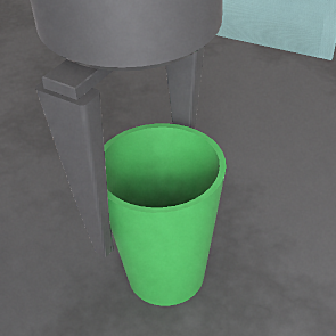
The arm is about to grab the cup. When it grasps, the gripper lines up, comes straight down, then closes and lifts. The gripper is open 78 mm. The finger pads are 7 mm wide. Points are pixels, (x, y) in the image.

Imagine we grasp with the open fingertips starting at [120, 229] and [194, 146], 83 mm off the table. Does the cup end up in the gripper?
Yes
